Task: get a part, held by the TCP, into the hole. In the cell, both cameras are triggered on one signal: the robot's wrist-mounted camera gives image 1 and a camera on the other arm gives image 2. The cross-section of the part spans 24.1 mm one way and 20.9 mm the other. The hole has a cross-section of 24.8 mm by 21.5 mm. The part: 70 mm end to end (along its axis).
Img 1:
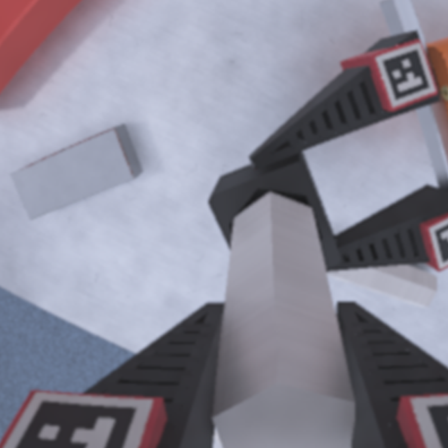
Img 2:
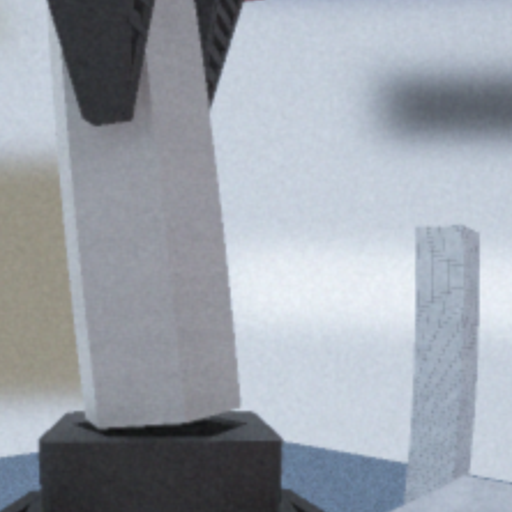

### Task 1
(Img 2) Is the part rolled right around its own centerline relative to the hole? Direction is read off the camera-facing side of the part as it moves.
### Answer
no
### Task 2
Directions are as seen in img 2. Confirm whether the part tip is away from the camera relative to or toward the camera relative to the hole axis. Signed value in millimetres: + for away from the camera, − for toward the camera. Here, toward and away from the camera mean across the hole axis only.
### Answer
0
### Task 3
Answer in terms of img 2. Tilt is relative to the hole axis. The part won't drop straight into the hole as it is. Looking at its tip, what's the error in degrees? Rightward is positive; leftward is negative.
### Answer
+6°
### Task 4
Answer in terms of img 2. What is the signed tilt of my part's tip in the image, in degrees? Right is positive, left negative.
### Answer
6°
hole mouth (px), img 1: (275, 231)
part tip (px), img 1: (275, 232)
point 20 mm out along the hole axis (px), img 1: (275, 260)
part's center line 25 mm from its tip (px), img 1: (278, 281)
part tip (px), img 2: (160, 413)
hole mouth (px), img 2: (160, 423)
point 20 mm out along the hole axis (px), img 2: (159, 289)
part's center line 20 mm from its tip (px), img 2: (146, 278)
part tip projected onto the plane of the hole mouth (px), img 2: (160, 423)
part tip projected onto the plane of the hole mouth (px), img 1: (275, 230)
